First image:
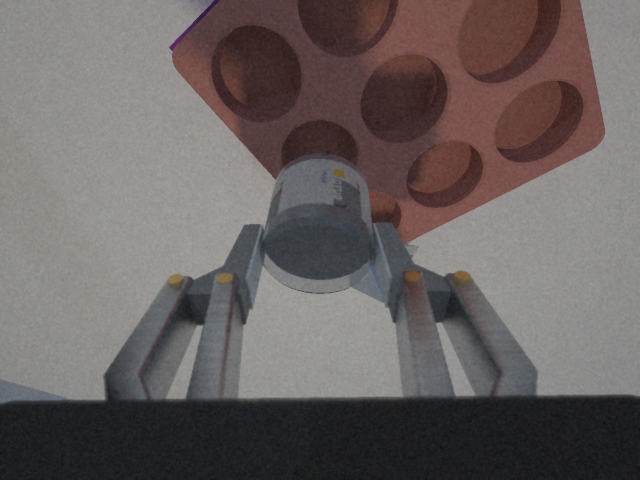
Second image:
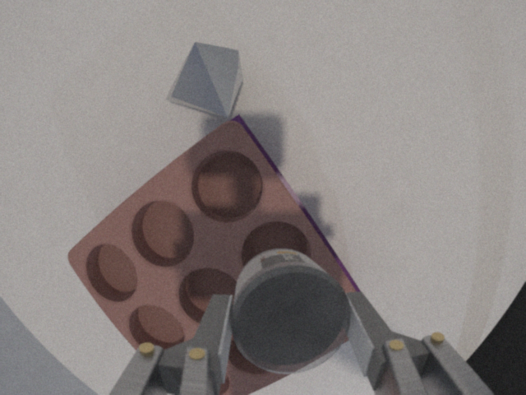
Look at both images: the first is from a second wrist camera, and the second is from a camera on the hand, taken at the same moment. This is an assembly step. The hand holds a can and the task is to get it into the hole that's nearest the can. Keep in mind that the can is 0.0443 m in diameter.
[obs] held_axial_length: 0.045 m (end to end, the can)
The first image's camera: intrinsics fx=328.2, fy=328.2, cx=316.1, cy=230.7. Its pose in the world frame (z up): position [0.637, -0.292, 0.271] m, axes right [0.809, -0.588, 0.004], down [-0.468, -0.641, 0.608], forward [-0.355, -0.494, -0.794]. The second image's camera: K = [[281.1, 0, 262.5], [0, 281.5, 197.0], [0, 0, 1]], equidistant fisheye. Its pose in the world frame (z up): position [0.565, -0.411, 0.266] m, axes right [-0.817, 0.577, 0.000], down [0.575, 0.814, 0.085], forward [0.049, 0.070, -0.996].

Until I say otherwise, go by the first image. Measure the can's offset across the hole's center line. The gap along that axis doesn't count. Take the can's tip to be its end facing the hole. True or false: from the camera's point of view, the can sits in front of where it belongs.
True

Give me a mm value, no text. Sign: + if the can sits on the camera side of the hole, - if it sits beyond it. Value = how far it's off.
4.6

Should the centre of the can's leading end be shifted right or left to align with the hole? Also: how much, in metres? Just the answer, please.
Left, 0.0003 m

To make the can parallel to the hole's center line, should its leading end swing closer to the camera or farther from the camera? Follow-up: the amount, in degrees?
Farther, 7°

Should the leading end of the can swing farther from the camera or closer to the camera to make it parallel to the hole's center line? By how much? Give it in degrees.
Farther, 7°

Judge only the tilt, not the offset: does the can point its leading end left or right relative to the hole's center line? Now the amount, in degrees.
Right, 3°

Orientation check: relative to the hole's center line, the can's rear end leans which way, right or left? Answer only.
Left

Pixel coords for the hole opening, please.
[319, 159]

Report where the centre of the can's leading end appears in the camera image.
[321, 191]

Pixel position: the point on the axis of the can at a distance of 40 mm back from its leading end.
[317, 254]

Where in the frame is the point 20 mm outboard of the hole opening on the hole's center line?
[320, 175]

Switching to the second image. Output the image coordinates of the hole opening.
[276, 256]

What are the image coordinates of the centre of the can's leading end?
[279, 290]

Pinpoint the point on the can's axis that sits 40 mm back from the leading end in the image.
[291, 321]

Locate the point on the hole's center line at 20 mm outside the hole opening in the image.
[278, 266]

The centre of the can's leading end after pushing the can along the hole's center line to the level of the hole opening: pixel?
[276, 263]

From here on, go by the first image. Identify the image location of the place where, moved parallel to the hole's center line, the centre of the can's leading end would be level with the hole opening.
[320, 152]

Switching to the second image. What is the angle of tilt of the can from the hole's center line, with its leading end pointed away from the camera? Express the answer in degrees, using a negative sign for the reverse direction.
6

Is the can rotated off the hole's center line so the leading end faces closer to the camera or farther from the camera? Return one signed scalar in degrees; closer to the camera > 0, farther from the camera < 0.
-6

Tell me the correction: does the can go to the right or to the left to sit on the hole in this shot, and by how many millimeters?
To the right, 0.9 millimeters
